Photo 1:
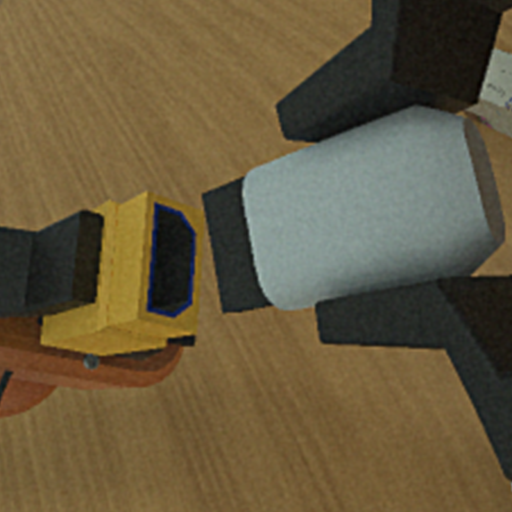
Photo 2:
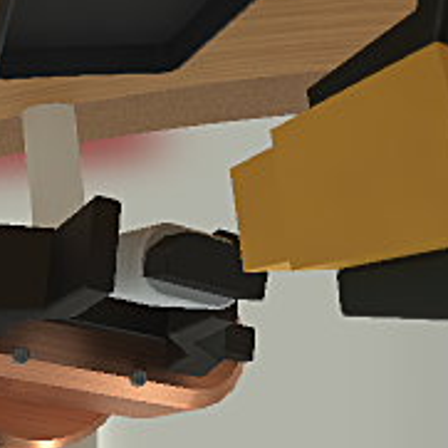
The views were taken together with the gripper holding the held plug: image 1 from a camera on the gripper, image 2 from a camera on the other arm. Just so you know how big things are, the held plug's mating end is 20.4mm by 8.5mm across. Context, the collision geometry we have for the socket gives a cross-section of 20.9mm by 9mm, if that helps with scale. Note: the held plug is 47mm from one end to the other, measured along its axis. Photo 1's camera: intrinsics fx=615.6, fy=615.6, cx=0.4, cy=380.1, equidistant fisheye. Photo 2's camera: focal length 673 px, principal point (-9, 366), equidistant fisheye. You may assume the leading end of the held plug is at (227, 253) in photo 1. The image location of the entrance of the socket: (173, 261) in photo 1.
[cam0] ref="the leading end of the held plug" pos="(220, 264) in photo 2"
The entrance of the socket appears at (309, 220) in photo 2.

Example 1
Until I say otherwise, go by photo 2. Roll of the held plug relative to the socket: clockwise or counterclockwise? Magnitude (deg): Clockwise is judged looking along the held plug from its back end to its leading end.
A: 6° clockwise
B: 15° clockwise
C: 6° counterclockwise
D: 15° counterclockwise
D
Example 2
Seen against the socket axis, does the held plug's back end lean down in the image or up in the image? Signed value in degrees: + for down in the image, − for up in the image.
-5
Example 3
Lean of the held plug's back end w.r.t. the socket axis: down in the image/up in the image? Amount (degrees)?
5° up
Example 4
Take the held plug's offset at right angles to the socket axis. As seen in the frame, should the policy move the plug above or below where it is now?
Above
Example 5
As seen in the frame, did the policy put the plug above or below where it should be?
Below
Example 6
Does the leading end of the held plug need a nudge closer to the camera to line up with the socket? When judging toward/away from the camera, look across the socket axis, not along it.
no
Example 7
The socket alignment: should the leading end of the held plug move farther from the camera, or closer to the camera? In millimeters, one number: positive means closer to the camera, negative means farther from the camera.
-4
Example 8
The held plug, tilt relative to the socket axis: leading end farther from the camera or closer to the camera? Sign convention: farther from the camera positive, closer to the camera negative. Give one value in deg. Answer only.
-4
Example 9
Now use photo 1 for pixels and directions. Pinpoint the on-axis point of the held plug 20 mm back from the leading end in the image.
(322, 225)
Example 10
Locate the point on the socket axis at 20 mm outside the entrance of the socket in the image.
(238, 240)
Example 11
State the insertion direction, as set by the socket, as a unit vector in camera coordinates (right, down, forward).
[-0.35, 0.03, 0.94]
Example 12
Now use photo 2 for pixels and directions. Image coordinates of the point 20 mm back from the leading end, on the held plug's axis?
(173, 268)
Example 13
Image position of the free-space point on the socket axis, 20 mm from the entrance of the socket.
(240, 242)
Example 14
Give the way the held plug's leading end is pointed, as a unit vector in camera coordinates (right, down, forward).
[0.16, 0.10, -0.98]
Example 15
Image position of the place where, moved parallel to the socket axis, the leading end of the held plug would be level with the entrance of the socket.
(293, 244)
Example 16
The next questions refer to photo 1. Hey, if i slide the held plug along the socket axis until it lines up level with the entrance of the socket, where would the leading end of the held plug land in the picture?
(157, 275)
